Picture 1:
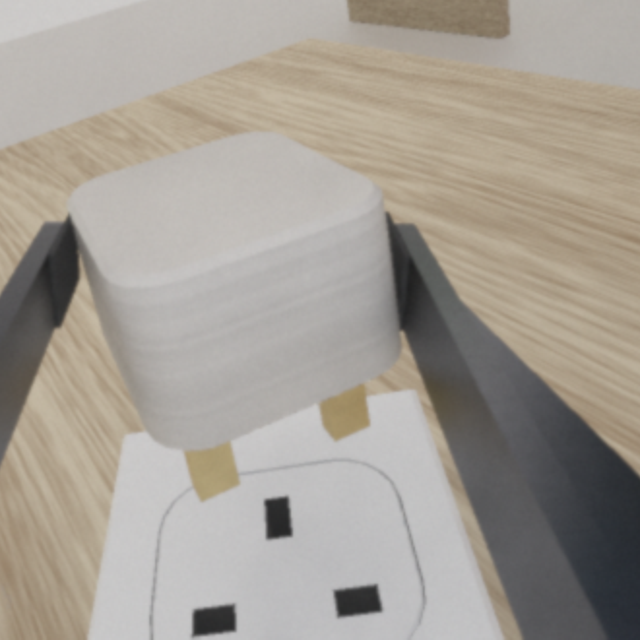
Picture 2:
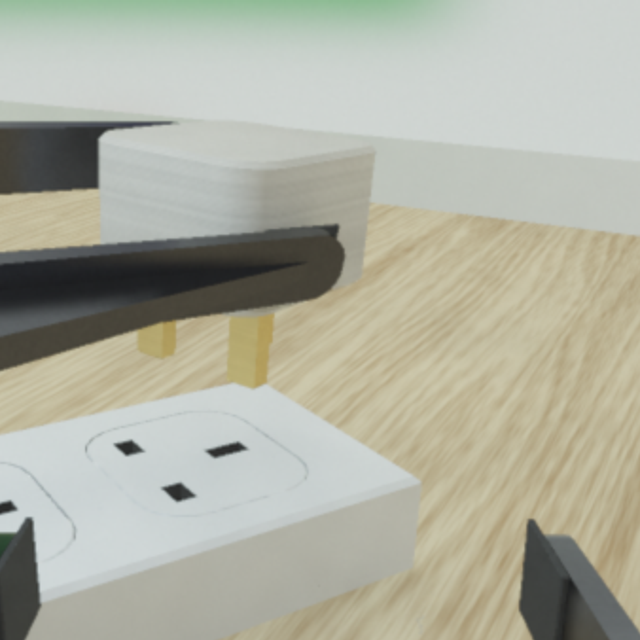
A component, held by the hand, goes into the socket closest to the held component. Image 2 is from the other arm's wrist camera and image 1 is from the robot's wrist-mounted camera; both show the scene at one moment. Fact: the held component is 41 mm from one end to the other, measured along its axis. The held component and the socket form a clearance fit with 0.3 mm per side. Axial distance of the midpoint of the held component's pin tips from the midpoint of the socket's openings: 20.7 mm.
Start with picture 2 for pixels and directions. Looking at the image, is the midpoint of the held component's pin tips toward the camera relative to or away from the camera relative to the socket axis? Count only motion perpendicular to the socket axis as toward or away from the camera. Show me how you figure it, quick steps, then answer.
Picture 2: lower end at (230, 356), socket at (194, 458)
Picture 1: lower end at (258, 421), socket at (281, 555)
Let g be the gap along the axis, d the offset away from picture 2's camera, and s the offset to the right in picture 2
s ≈ 7.3 mm
In picture 2 it looks 20.0 mm out along the axis: 0.89 g + 0.45 d - 0.01 s = 20.0
In picture 1 it looks 1.6 mm across the axis (right is positive): -0.79 d + 0.61 s = 1.6
Solving: g = 20.7 mm, d = 3.6 mm
Answer: Away
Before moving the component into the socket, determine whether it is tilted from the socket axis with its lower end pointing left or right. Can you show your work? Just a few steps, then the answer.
Lower end at (230, 356)
30 mm back along its center line: (238, 202)
If it were straight, that would be at (230, 203)
The difference has a component of 7.6 px right
At about 5.44 px/mm, that's 7.6 / 5.44 = 1.4 mm
Its top leans asin(1.4 / 30) = 3° that way, so its lower end points left
Answer: Left
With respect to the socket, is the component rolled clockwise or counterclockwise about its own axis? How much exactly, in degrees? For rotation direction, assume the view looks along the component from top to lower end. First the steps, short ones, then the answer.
Across its lower end, its midline runs from (175, 339) to (289, 374)
Matched to the socket, that would run from (195, 334) to (269, 380)
So it's rolled about 22° counterclockwise
Answer: Counterclockwise, 22°
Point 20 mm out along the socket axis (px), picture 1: (258, 463)
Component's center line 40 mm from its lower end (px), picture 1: (210, 198)
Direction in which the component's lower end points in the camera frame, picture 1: [0.19, 0.92, 0.33]
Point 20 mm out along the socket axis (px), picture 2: (193, 366)
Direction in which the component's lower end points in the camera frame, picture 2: [-0.07, 0.90, 0.43]
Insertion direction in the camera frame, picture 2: [-0.02, 0.89, 0.45]
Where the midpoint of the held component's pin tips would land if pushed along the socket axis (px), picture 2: (230, 450)
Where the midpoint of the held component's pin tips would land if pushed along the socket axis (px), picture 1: (280, 514)
